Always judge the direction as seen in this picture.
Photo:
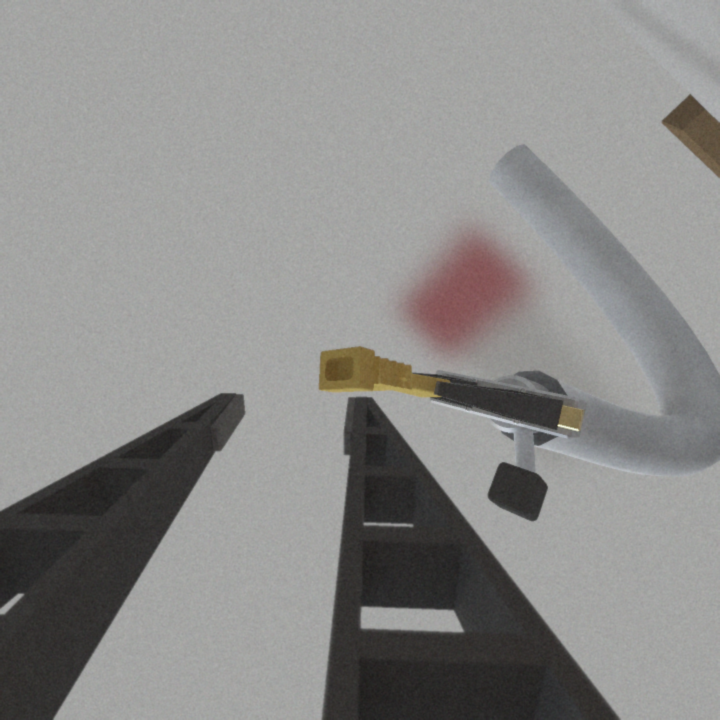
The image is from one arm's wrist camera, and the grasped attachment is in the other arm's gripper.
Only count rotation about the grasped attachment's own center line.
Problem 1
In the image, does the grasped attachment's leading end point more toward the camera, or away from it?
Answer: Toward

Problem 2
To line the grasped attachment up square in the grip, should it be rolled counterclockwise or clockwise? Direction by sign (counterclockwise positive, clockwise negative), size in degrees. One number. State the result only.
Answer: -14
